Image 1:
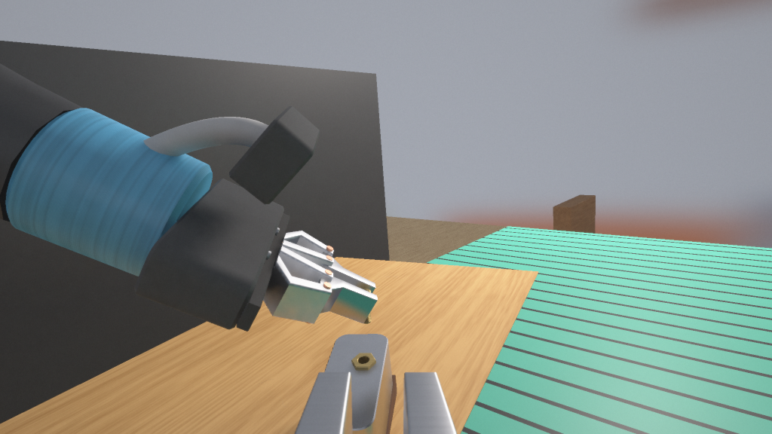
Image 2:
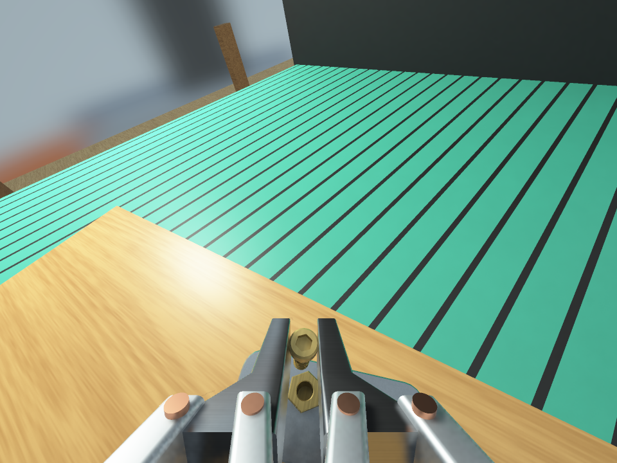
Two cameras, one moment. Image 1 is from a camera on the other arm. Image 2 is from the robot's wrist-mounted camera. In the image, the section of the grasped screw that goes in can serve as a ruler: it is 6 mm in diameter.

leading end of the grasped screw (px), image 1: [366, 321]
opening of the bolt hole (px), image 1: [363, 359]
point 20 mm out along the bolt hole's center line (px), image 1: [359, 333]
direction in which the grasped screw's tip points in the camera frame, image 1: [0.08, 0.91, 0.40]
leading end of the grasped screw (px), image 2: [301, 361]
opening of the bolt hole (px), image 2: [304, 390]
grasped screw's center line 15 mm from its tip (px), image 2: [303, 349]
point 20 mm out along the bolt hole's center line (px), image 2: [304, 381]
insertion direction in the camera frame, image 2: [0.00, 0.66, 0.75]
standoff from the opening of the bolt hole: 27.4 mm
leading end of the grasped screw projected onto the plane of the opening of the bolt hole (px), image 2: [302, 377]
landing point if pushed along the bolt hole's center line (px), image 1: [371, 357]
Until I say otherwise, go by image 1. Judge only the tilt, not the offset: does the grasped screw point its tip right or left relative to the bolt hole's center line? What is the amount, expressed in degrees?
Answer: Unclear from this view: somewhere between 11° left and 20° right. A closer look or another angle would help.
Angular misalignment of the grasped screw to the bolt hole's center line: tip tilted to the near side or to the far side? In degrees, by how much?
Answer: Hard to tell from this view: probably between 17° to the near side and 14° to the far side. I'd look again from closer, or from another side.
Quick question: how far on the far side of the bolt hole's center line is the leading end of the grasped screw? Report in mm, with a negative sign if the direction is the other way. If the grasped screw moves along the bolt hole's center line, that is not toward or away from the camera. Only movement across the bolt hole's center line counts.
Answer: 1.0
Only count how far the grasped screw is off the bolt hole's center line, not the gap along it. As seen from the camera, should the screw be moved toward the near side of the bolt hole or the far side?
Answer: near
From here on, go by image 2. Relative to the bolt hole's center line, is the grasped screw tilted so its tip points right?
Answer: no
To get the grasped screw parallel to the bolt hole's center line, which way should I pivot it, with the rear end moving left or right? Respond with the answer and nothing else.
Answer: left
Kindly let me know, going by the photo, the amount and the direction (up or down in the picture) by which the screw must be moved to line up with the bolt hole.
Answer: Down, 5.1 mm
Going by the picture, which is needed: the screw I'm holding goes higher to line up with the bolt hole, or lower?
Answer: lower
